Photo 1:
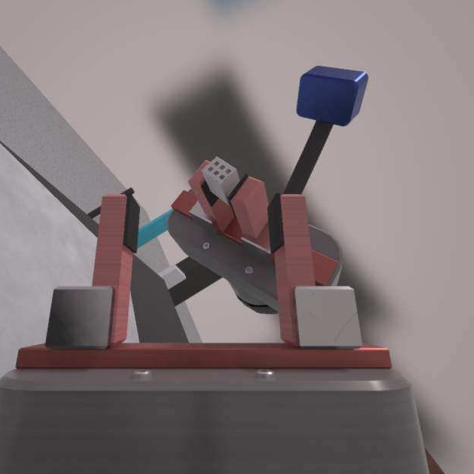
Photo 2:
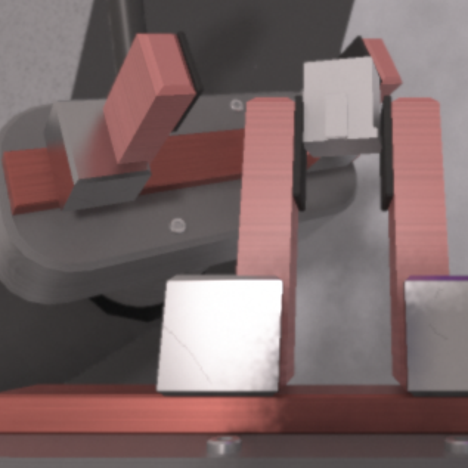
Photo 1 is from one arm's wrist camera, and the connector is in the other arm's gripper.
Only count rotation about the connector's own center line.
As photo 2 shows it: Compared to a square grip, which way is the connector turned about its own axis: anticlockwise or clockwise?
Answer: Anticlockwise

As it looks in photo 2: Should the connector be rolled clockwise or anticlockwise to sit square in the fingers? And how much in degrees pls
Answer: Clockwise, 12°

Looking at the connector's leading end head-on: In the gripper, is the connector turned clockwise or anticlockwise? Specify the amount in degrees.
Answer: Clockwise, 12°

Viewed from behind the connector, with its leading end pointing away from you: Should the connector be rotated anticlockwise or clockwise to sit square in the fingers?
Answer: Clockwise
